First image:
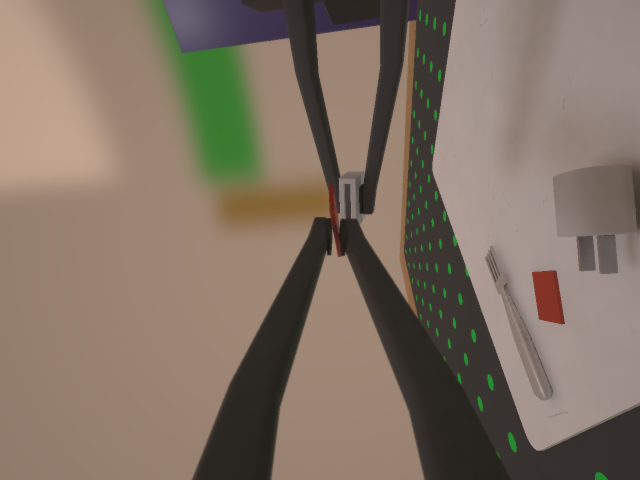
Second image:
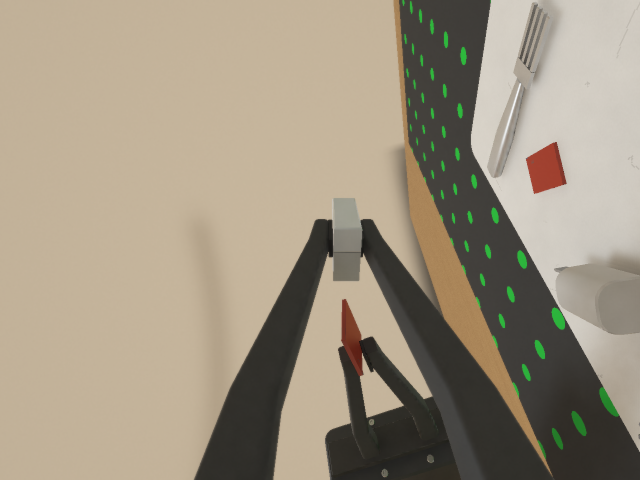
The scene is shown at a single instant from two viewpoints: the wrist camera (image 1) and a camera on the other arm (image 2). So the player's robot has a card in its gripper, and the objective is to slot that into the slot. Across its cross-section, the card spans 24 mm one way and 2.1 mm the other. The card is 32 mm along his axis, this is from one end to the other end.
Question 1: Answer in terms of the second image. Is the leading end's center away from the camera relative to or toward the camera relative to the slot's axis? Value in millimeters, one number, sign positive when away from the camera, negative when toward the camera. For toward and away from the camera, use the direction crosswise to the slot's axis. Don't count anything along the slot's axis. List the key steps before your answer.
The second image: leading end at (343, 318), slot at (344, 260)
The first image: leading end at (334, 205), slot at (347, 204)
Let g be the gap along the axis, d the offset away from the second image's camera, and s the offset to the right in the second image
s ≈ 0.7 mm
In the second image it looks 27.4 mm out along the axis: 0.85 g - 0.53 d = 27.4
In the first image it looks 5.3 mm out along the axis: 0.37 g + 0.62 d - 0.69 s = 5.3
Solving: g = 27.7 mm, d = -7.2 mm
=> -7.2
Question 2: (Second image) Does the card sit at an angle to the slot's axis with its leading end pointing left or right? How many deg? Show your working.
Leading end at (343, 318)
30 mm back along its center line: (359, 352)
If it were straight, that would be at (342, 362)
The difference has a component of 17.1 px right
At about 1.9 px/mm, that's 17.1 / 1.9 = 9.0 mm
Its tail end leans asin(9.0 / 30) = 17° that way, so its leading end points left
=> Left, 17 deg
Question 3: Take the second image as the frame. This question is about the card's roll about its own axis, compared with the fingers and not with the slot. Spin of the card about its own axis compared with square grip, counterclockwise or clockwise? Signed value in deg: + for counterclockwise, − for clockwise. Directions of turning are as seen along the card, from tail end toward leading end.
+13
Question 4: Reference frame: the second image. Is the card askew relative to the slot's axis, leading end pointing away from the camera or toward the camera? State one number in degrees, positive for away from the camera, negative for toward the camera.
-11
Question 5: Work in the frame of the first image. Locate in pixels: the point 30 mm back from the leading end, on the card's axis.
(336, 232)
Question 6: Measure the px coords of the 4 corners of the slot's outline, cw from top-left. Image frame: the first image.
(344, 184), (350, 184), (351, 223), (345, 223)
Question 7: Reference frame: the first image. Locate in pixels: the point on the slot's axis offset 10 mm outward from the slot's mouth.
(343, 209)
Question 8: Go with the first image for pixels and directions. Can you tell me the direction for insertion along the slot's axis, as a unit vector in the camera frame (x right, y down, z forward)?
[0.32, -0.37, 0.87]
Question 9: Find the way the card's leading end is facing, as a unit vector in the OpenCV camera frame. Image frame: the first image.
[0.00, -0.51, 0.86]
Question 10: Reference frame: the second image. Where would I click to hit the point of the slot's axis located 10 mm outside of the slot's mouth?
(343, 278)
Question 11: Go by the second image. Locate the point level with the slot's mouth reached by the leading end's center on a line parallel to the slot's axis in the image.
(345, 269)
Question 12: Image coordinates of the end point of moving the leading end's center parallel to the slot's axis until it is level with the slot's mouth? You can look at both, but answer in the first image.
(347, 192)
